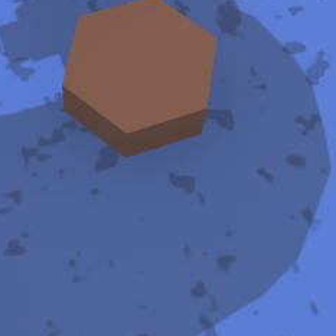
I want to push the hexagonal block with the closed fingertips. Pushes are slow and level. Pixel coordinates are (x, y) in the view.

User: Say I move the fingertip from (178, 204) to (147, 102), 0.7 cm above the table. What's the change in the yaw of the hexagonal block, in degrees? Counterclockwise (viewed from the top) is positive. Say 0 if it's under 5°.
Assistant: 0
